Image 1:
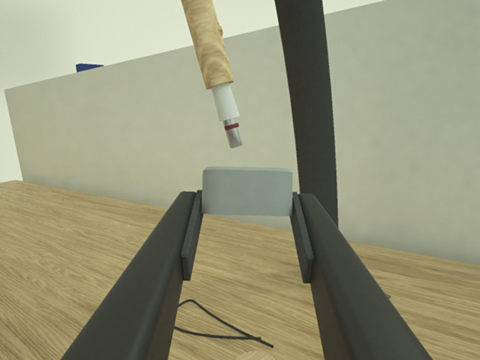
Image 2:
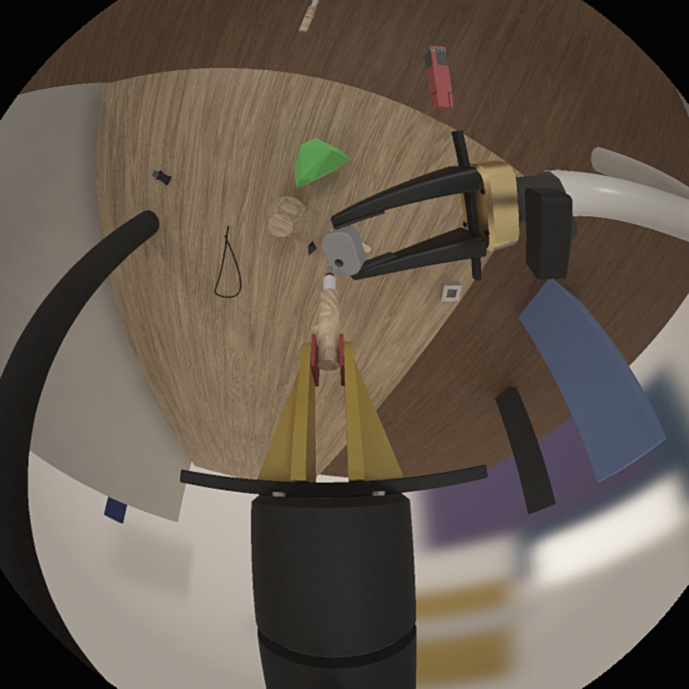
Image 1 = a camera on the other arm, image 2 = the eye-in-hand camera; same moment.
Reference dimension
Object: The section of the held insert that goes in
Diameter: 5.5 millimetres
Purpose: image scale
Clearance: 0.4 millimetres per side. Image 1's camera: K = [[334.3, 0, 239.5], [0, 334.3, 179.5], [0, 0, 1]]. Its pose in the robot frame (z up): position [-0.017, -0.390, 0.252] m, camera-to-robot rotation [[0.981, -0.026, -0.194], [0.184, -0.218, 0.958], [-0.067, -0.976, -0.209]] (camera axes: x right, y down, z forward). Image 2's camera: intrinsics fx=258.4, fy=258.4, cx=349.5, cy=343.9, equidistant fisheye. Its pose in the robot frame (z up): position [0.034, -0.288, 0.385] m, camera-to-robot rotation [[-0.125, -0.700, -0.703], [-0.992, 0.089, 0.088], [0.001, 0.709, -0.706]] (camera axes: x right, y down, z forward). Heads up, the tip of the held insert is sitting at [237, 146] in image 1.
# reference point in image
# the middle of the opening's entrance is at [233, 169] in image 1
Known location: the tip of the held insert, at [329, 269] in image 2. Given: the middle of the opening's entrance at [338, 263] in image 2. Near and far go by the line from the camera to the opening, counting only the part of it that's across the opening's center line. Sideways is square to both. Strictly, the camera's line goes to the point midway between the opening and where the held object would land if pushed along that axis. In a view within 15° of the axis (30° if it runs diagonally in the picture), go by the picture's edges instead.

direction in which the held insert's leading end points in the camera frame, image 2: [-0.04, -0.83, 0.55]
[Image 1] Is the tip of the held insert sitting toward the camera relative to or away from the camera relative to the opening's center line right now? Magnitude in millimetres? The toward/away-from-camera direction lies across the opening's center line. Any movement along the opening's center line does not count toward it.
2.7 mm away
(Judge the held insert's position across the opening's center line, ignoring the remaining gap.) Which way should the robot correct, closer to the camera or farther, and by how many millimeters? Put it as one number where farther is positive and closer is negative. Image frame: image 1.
-2.7 mm
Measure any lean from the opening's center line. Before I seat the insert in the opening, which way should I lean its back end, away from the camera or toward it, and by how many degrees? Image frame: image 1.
Away from the camera, by 14 degrees.
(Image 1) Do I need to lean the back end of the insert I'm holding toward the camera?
No.
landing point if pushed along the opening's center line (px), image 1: [236, 170]
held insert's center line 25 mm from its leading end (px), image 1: [218, 80]
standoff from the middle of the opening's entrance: 9.3 mm
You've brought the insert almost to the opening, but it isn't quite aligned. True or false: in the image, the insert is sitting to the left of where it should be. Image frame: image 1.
False
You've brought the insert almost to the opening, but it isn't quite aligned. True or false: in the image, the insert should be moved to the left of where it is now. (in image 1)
True
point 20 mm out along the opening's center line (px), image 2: [328, 277]
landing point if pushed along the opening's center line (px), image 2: [334, 262]
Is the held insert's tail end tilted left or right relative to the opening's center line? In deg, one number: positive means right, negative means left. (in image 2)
22
